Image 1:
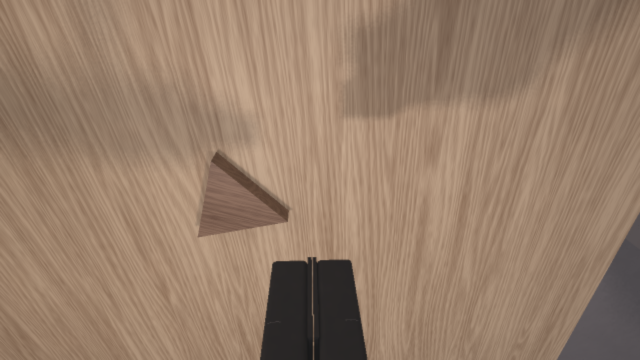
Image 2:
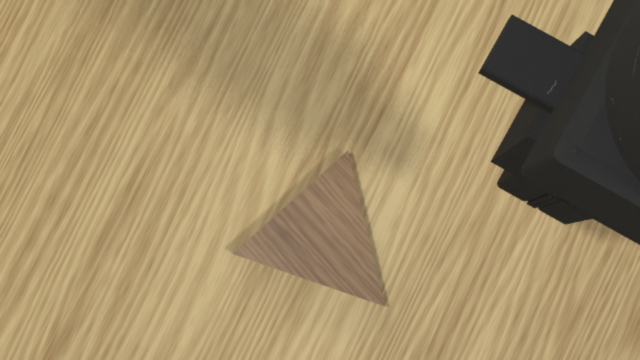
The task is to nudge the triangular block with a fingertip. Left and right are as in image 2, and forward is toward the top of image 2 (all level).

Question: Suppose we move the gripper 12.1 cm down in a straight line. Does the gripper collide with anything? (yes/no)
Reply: no
